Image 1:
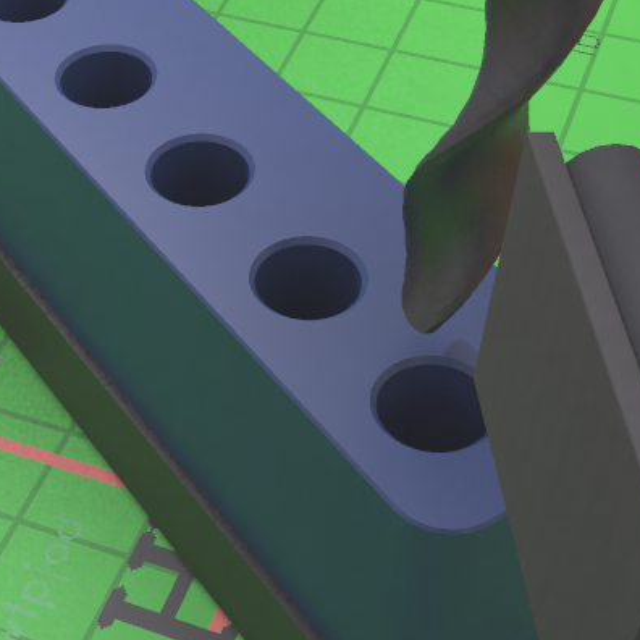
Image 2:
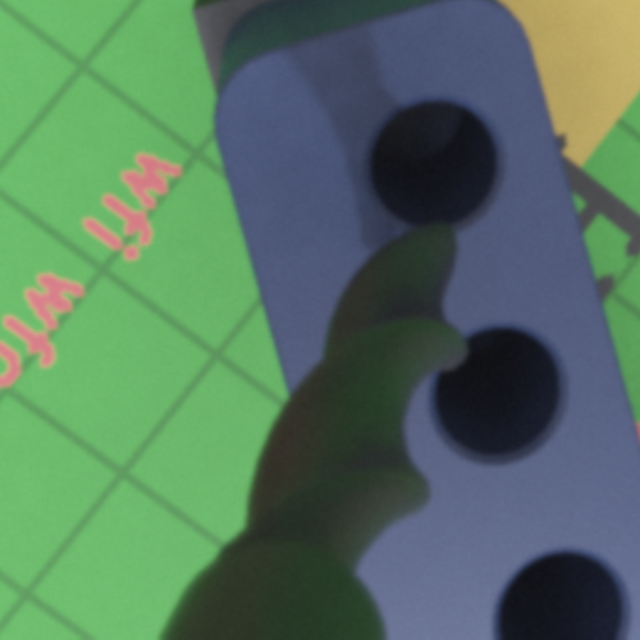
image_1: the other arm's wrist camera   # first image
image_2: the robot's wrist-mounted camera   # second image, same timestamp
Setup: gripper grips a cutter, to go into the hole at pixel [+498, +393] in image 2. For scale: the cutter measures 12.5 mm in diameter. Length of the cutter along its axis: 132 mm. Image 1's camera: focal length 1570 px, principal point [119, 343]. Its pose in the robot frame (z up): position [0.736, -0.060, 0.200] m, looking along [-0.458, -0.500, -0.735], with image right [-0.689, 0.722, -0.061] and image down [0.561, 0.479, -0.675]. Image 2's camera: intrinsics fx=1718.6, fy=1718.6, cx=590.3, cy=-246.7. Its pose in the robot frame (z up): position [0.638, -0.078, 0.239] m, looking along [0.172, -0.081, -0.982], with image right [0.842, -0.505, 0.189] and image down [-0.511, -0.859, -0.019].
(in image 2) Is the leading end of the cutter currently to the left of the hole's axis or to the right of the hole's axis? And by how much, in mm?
Left, 3.5 mm
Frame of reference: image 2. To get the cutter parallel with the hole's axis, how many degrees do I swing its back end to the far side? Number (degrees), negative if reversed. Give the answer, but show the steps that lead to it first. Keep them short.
Leading end at [420, 280]
50 mm back along its center line: [342, 482]
If it were straight, that would be at [485, 481]
The difference has a component of 51.0 px to the near side
At about 14.09 px/mm, that's 51.0 / 14.09 = 3.6 mm
Its back end leans asin(3.6 / 50) = 4° that way, so its leading end points to the far side
Answer: 4
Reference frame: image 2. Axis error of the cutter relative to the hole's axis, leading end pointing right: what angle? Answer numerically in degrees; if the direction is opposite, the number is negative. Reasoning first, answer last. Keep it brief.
Leading end at [420, 280]
50 mm back along its center line: [342, 482]
If it were straight, that would be at [485, 481]
The difference has a component of 136.1 px left
At about 14.77 px/mm, that's 136.1 / 14.77 = 9.2 mm
Its back end leans asin(9.2 / 50) = 11° that way, so its leading end points right
Answer: 11
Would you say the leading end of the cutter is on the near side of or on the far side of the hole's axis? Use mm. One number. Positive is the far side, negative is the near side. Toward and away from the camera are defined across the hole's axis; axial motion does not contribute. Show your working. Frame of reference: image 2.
Image 2: leading end at [420, 280], hole at [498, 393]
Image 1: leading end at [425, 297], hole at [308, 277]
Let g be the gap along the axis, d the offset away from image 2's camera, and s the offset to the right in image 2
s ≈ -3.5 mm
In image 2 it looks -12.8 mm out along the axis: 0.35 g + 0.93 d + 0.02 s = -12.8
In image 1 it looks -1.9 mm out along the axis: 0.71 g + 0.53 d - 0.47 s = -1.9
Solving: g = 7.3 mm, d = -16.4 mm
Answer: -16.4
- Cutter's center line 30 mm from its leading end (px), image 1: [503, 84]
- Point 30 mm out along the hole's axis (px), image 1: [315, 84]
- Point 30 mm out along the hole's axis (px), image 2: [546, 513]
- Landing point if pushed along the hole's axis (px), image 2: [413, 259]
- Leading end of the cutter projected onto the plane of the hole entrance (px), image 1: [420, 340]
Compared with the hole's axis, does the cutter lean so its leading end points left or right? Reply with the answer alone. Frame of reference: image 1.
Left
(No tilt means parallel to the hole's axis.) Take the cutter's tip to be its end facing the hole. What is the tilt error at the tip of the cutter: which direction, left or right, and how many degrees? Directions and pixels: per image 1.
Left, 11°
